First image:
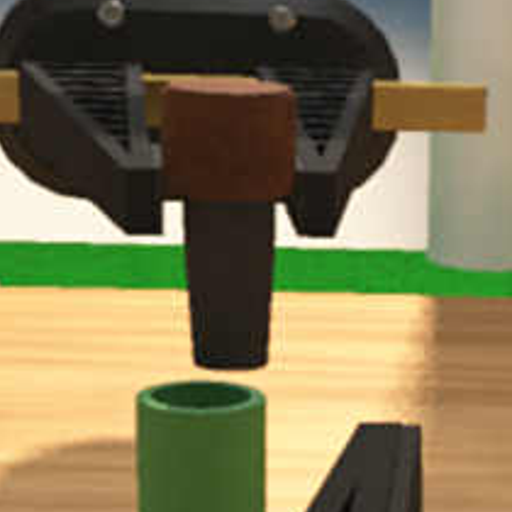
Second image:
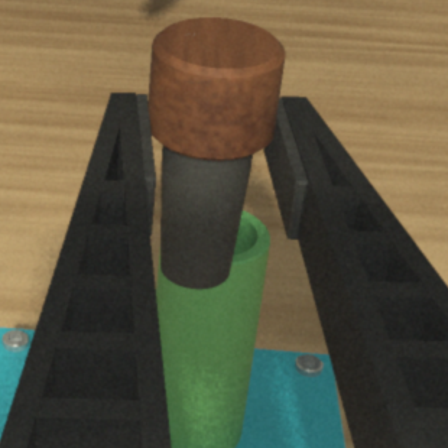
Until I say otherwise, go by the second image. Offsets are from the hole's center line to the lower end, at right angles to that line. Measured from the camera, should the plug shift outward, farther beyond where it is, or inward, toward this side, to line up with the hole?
Outward
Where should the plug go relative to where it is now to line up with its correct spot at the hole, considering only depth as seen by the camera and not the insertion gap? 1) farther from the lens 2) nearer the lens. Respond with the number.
1
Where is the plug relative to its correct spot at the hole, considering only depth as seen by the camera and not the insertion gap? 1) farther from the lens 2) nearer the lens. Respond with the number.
2
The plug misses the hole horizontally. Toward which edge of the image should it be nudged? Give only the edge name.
right
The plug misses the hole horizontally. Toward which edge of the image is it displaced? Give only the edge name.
left
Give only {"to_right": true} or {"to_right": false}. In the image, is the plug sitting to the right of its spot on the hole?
{"to_right": false}
